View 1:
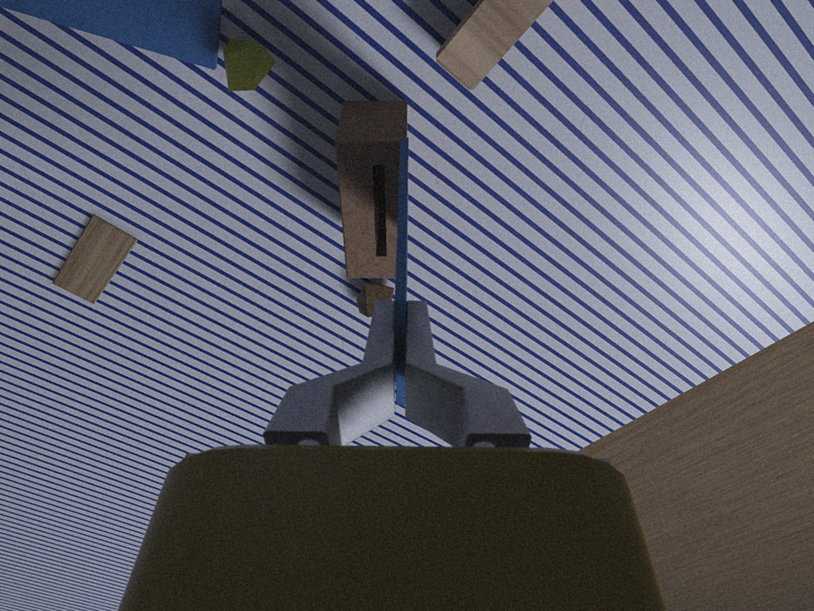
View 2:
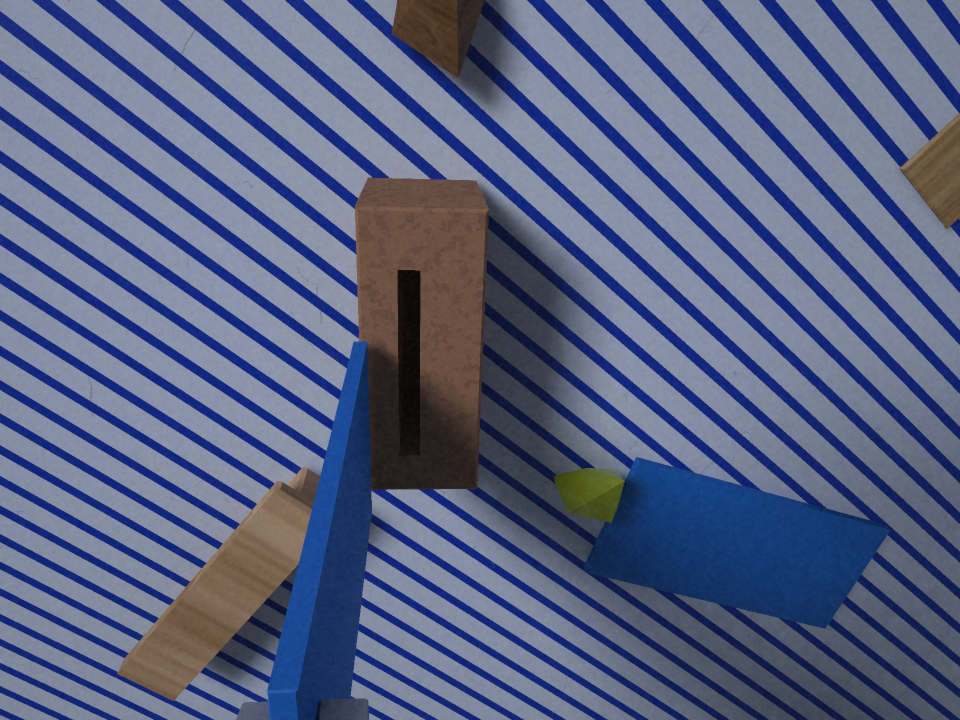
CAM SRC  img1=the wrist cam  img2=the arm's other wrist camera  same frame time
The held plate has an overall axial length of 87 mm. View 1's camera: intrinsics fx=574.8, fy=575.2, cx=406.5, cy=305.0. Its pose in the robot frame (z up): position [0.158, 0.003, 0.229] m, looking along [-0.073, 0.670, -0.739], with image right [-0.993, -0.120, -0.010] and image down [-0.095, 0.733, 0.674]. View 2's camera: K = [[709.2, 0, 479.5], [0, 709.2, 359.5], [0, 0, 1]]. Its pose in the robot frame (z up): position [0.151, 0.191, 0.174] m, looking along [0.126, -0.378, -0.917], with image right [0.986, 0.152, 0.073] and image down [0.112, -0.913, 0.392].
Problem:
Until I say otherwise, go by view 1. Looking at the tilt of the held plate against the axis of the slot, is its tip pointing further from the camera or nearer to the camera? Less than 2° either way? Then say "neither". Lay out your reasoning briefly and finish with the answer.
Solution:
Tip at (404, 187)
50 mm back along its center line: (402, 271)
If it were straight, that would be at (402, 271)
The difference has a component of 0.0 px nearer to the camera
At about 2.49 px/mm, that's 0.0 / 2.49 = 0.0 mm
Its tail end leans asin(0.0 / 50) = 0° that way
Final answer: neither

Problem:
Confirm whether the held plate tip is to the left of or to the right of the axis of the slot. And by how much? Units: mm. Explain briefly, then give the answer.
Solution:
Tip at (404, 187), slot at (380, 213)
Gap along the axis ≈ 2.7 mm
Pushed straight in, it lands at (404, 184)
Its miss has a component of 23.0 px to the right
Scale that way ≈ 2.57 px/mm
Offset = 23.0 / 2.57 = 8.9 mm
Final answer: Right, 8.9 mm

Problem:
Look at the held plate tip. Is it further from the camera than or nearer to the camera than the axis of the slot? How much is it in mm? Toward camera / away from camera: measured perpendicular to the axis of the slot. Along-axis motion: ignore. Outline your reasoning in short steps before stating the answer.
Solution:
View 1: tip at (404, 187), slot at (380, 213)
View 2: tip at (363, 430), slot at (409, 368)
Let g be the gap along the axis, d the offset away from view 1's camera, and s the offset to the right in view 1
s ≈ 8.9 mm
In view 1 it looks -10.4 mm out along the axis: 0.55 g + 0.83 d - 0.03 s = -10.4
In view 2 it looks 13.7 mm out along the axis: 0.4 g - 0.92 d - 0.01 s = 13.7
Solving: g = 2.5 mm, d = -13.9 mm
Final answer: Nearer, 13.9 mm
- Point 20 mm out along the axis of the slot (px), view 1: (377, 243)
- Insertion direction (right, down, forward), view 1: [0.01, -0.67, 0.74]
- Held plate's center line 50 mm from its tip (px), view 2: (337, 591)
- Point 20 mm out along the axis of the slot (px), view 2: (407, 411)
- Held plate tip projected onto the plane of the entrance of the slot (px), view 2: (364, 424)

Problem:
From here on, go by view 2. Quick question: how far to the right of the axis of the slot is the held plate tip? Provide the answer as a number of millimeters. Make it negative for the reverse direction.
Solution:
-8.2

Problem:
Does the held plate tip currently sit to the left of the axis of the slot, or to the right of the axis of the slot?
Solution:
Left

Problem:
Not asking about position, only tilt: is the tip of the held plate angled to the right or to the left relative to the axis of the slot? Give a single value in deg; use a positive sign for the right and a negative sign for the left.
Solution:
0
